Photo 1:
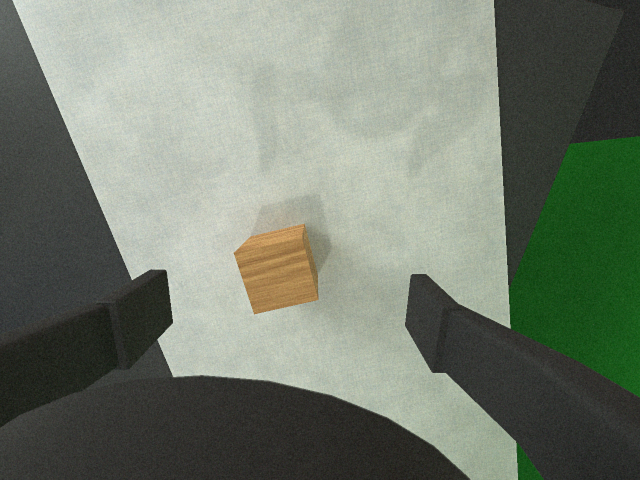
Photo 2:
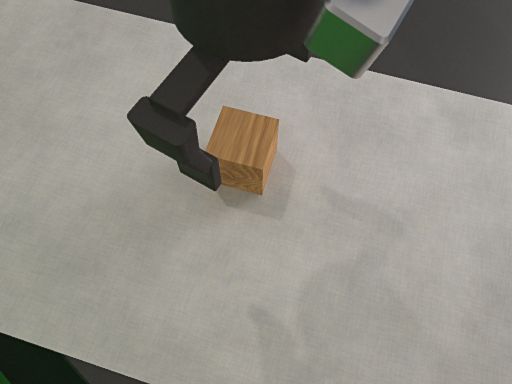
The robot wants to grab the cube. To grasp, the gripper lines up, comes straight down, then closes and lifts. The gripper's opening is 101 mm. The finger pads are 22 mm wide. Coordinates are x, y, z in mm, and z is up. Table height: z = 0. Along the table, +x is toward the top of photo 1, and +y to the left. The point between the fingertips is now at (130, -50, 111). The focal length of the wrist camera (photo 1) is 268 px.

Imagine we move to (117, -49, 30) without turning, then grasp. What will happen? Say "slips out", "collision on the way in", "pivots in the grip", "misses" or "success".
success

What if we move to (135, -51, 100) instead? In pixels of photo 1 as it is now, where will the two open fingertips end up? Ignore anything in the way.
(184, 276) and (402, 280)

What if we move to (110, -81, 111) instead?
(247, 338) and (472, 341)

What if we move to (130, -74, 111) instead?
(226, 296) and (461, 300)

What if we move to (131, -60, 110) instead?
(194, 295) and (430, 298)
